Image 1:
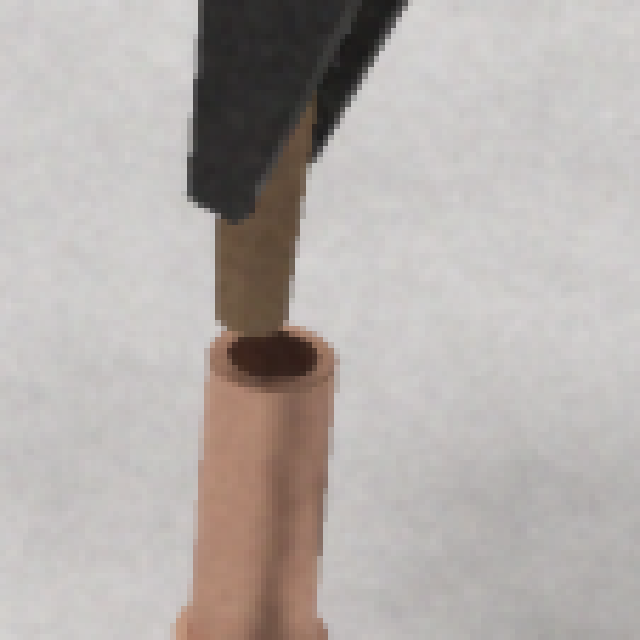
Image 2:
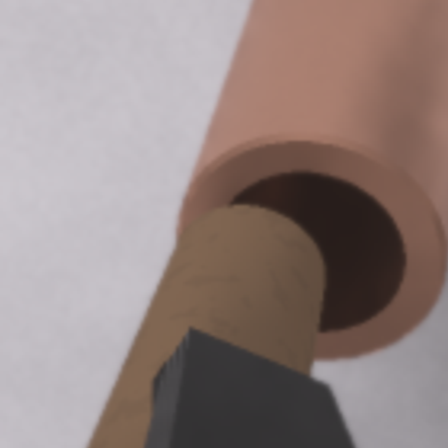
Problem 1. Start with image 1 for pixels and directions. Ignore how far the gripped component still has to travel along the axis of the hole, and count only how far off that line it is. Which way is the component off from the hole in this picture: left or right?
left
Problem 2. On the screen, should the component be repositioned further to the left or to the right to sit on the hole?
It should be repositioned further to the right.
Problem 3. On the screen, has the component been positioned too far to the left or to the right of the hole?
It has been positioned too far to the left.
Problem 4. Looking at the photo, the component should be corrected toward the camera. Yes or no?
Yes
